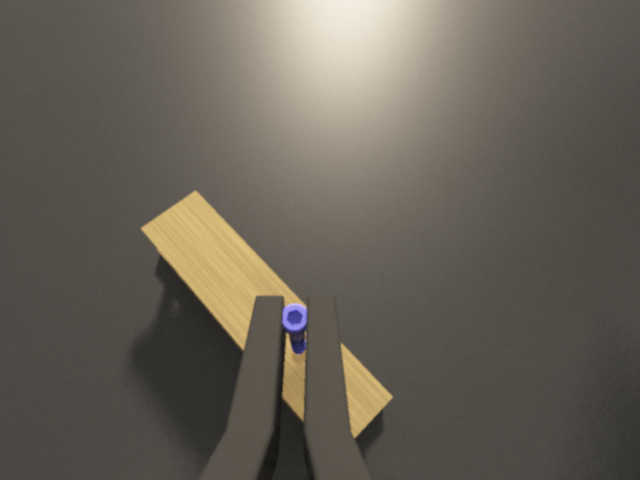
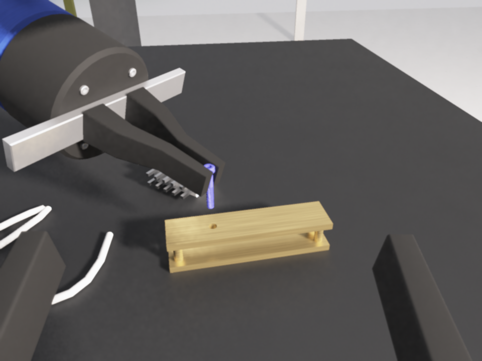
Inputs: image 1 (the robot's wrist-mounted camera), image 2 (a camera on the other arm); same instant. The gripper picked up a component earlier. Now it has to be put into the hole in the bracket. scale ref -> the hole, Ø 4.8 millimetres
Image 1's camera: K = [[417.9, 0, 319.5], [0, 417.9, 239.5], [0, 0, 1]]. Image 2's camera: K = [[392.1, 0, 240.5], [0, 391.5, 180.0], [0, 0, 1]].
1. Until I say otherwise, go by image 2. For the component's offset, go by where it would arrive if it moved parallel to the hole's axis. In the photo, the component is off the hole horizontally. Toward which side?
The left side
